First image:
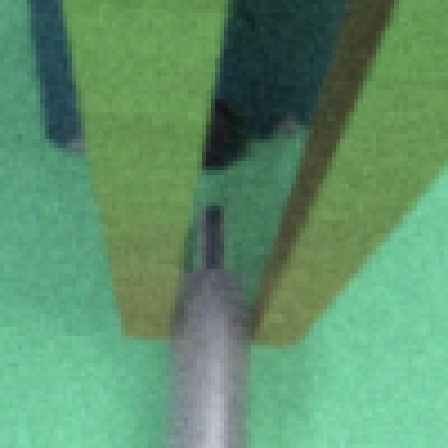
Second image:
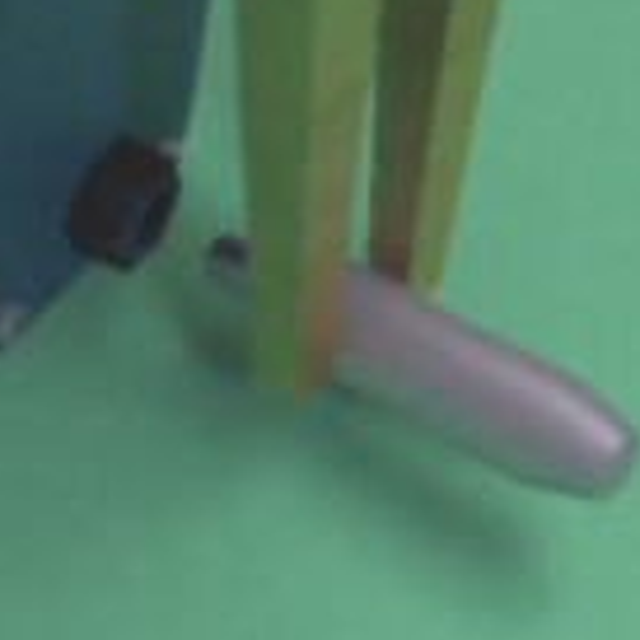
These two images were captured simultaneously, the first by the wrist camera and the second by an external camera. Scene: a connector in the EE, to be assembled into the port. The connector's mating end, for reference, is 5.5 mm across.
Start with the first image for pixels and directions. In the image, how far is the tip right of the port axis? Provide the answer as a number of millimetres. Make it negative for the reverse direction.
0.3
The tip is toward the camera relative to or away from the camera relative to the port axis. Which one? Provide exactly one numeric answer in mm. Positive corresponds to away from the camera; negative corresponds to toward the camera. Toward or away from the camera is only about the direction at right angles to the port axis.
0.6
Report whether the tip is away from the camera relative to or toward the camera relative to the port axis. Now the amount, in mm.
Away, 0.6 mm
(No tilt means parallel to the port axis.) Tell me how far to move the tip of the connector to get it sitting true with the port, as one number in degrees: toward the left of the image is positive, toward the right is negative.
8°
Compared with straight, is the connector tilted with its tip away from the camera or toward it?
It's tilted with its tip away from the camera.
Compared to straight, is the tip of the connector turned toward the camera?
No
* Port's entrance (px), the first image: x=204, y=160
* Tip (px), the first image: x=213, y=211
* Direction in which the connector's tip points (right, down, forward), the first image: [0.06, -0.96, 0.27]
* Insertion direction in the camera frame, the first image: [-0.10, -0.98, 0.15]
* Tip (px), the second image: x=216, y=252
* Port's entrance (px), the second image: x=152, y=219
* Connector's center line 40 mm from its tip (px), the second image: x=550, y=431
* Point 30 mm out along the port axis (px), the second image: x=413, y=349
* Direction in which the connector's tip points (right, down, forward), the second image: [-0.69, -0.49, 0.54]
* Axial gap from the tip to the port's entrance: 7.5 mm
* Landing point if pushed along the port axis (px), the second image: x=153, y=220
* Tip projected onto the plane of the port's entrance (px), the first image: x=206, y=161
